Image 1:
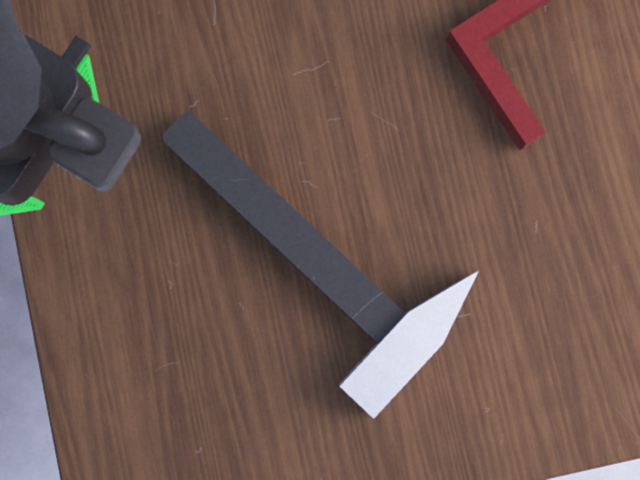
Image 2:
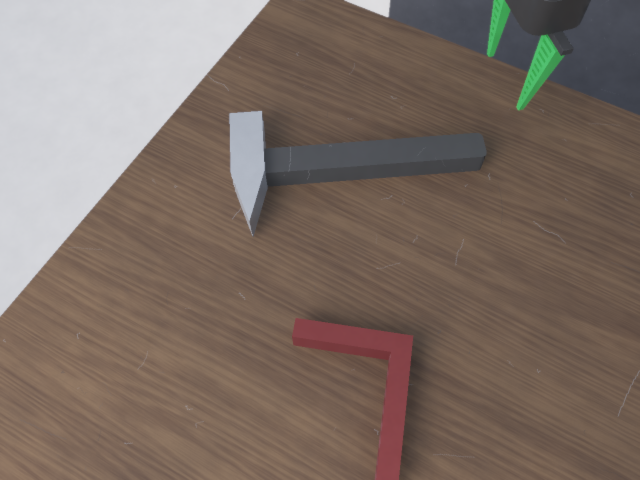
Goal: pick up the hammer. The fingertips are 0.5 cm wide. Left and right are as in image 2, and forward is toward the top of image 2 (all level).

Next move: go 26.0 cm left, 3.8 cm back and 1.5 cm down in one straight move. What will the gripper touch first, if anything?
The hammer
